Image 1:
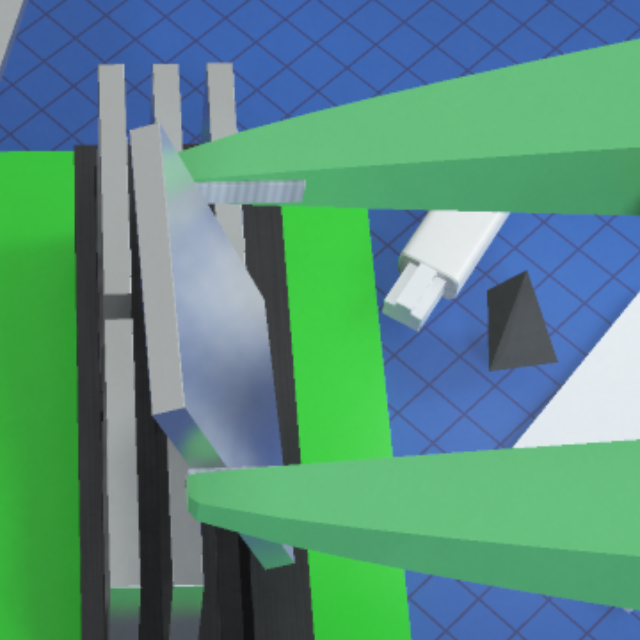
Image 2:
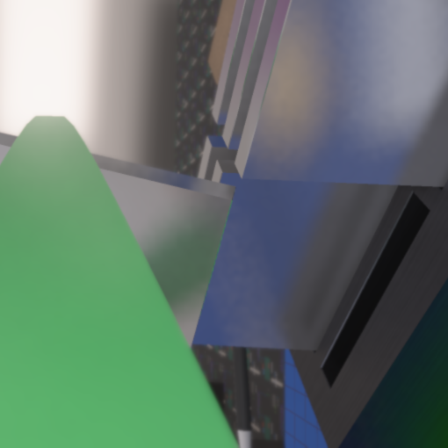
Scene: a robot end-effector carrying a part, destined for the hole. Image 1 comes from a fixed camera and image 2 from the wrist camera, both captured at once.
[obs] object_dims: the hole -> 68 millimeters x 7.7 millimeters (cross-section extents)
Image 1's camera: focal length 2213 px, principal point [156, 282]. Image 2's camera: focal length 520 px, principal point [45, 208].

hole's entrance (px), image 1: [231, 534]
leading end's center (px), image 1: [265, 430]
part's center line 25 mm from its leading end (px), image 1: [230, 377]
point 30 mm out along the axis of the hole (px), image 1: [239, 475]
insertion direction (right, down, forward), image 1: [-0.03, 0.54, 0.84]
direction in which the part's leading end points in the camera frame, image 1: [0.33, 0.50, 0.80]
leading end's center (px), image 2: [205, 298]
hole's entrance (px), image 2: [366, 301]
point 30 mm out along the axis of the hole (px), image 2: [255, 296]
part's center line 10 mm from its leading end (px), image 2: [167, 287]
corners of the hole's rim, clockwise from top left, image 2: [412, 191], [429, 210], [330, 388], [320, 367]
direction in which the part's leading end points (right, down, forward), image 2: [0.91, 0.25, -0.32]
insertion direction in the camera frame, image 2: [1.00, 0.04, -0.04]
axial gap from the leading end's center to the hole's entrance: 45.4 mm
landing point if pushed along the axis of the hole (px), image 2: [379, 307]
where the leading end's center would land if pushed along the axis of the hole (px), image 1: [252, 521]
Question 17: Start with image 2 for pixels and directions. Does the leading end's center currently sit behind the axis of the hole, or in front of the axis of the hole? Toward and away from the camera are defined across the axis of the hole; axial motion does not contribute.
in front
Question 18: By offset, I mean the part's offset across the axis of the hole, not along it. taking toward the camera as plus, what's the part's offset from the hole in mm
+5.8 mm
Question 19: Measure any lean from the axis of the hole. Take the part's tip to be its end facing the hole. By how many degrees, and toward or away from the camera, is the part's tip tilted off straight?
15 degrees, toward the camera.
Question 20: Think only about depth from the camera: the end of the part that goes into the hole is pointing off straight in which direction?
Toward the camera
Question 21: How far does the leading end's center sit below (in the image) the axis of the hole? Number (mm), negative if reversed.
1.3
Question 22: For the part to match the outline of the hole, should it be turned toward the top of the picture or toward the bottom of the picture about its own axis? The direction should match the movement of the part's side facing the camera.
down
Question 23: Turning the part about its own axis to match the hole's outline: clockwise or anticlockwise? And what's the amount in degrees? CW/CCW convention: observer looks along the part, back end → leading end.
clockwise, 2°
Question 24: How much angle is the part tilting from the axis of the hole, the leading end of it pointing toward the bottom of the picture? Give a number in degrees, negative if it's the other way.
15
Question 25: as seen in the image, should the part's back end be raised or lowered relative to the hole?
it should be lowered.
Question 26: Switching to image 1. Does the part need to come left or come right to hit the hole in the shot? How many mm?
Left, 4.4 mm
